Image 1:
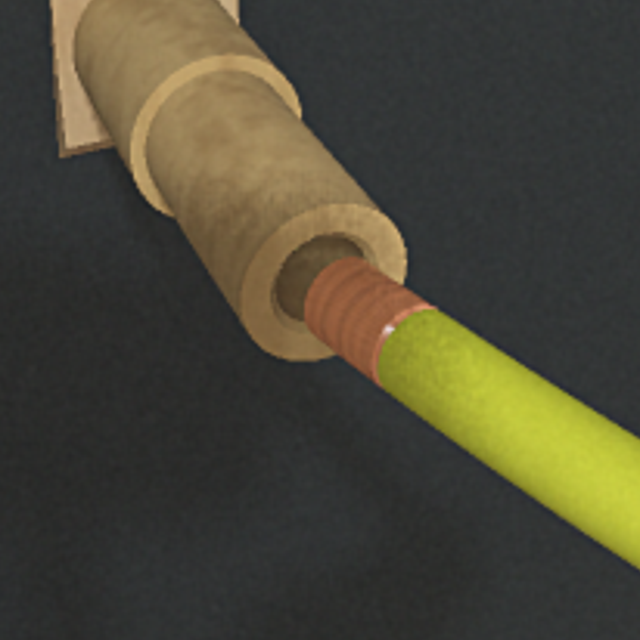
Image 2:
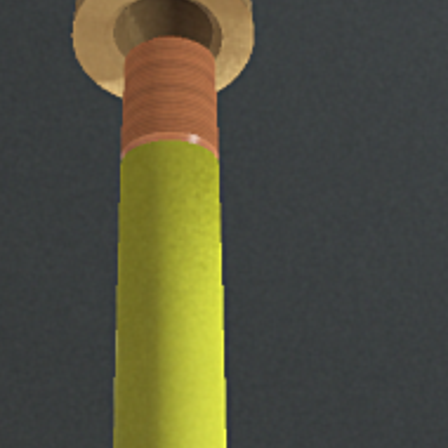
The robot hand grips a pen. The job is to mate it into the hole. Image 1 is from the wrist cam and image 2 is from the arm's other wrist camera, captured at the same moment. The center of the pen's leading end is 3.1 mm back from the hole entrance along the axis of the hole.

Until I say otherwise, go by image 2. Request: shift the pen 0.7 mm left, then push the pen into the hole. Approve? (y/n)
No. Tilt the pen's tail end 11.8 degrees towards the camera, pivoting on its leading end. Then make that move, and guide it straight in.
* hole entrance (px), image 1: [325, 284]
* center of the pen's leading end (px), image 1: [335, 294]
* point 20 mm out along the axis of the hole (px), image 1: [411, 391]
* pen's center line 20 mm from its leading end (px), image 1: [458, 382]
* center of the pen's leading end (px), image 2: [169, 58]
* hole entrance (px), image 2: [163, 39]
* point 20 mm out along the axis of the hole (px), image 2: [162, 174]
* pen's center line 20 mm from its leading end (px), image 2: [169, 222]
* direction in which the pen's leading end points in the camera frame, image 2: [0.00, -0.82, 0.58]
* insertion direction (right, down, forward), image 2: [0.00, -0.68, 0.73]
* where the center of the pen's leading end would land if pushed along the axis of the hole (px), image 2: [169, 39]
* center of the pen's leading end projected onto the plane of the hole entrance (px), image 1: [323, 279]
